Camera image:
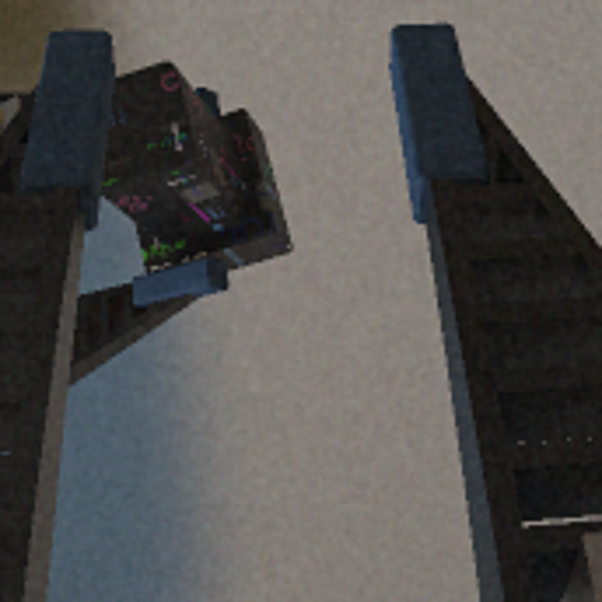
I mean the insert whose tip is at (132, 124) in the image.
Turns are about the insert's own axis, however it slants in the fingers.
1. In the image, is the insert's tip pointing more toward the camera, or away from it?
toward
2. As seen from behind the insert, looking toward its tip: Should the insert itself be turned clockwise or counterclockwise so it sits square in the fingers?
counterclockwise
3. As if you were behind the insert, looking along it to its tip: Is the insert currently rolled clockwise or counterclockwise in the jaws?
clockwise
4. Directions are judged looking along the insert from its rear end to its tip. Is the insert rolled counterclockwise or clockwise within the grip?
clockwise
